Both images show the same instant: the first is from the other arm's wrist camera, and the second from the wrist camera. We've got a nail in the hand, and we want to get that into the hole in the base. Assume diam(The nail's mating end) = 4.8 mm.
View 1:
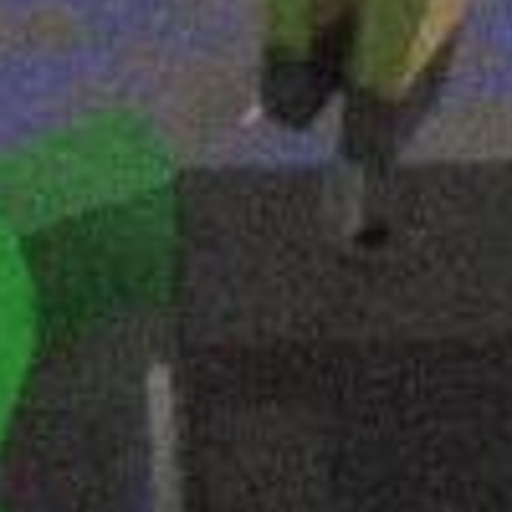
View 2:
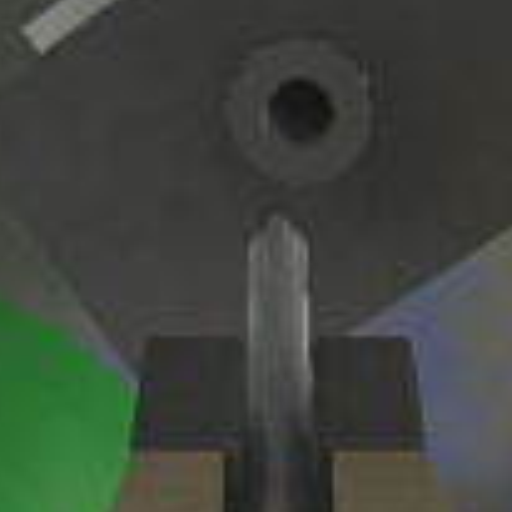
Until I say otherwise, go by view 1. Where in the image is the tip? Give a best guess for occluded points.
(334, 254)
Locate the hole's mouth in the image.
(373, 232)
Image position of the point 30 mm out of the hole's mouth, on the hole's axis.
(391, 77)
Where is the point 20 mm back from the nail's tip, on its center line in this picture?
(346, 171)
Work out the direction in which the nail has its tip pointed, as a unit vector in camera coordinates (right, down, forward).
[-0.02, 0.62, 0.78]
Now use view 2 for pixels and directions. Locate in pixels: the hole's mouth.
(299, 112)
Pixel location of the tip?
(278, 217)
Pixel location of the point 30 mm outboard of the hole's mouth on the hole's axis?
(264, 196)
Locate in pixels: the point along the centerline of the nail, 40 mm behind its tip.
(278, 449)
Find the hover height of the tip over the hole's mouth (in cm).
0.22 cm
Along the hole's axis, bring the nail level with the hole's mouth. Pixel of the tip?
(280, 211)
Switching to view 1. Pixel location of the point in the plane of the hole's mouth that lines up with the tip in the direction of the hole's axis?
(333, 264)
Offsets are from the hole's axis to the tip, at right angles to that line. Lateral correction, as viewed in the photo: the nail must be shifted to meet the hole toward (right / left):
Right
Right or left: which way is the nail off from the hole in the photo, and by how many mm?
Left, 5.3 mm
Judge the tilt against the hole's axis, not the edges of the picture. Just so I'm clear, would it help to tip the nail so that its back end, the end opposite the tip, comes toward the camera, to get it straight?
No
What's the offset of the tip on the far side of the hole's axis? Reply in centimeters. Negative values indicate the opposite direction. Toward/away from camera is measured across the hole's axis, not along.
-0.78
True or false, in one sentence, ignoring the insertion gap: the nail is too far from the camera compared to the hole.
False, it is not too far from the camera.
